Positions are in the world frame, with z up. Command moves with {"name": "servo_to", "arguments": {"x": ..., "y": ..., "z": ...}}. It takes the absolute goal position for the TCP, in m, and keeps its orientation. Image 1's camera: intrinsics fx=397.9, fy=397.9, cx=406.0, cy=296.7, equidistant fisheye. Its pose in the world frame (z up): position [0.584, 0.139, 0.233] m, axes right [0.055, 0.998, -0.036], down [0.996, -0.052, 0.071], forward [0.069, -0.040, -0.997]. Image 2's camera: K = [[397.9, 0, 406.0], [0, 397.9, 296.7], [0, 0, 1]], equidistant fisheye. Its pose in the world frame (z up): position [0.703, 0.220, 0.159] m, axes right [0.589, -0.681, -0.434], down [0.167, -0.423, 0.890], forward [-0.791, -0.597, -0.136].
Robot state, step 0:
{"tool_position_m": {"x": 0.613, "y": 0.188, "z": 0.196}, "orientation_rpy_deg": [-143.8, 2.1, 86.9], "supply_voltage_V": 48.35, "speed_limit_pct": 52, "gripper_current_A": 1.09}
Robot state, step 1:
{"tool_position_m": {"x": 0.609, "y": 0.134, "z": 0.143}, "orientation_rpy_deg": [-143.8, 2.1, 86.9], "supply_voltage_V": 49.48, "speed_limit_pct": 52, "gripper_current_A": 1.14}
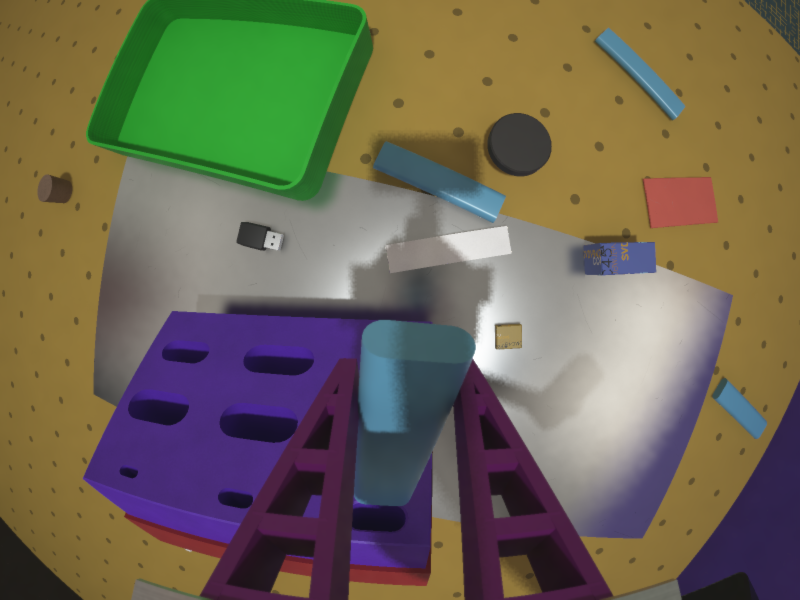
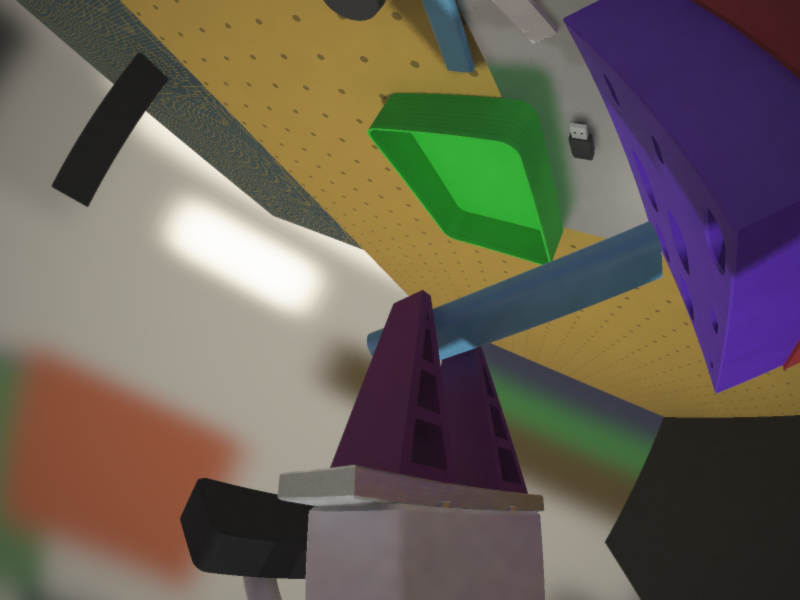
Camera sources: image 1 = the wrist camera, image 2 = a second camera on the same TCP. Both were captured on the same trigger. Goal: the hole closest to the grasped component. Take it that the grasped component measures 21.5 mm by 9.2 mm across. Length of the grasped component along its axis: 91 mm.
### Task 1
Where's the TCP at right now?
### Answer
{"x": 0.609, "y": 0.134, "z": 0.143}
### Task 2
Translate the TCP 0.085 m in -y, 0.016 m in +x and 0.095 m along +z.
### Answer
{"name": "servo_to", "arguments": {"x": 0.625, "y": 0.049, "z": 0.238}}
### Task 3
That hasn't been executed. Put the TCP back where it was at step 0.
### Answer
{"name": "servo_to", "arguments": {"x": 0.613, "y": 0.188, "z": 0.196}}
